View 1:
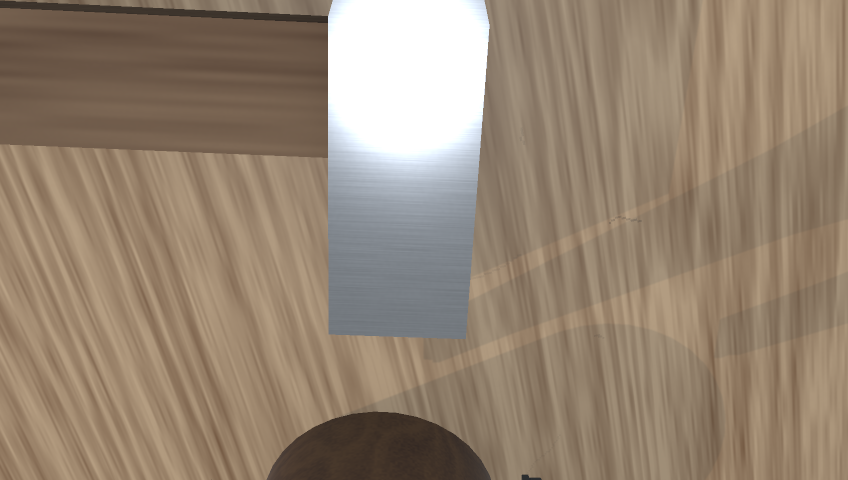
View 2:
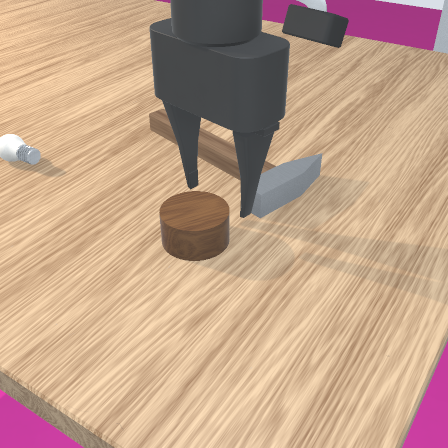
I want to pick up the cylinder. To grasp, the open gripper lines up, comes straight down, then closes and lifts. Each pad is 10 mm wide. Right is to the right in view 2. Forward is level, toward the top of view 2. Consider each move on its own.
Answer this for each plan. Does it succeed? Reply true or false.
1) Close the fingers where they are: false
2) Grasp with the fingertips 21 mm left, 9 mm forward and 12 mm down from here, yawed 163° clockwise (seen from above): false
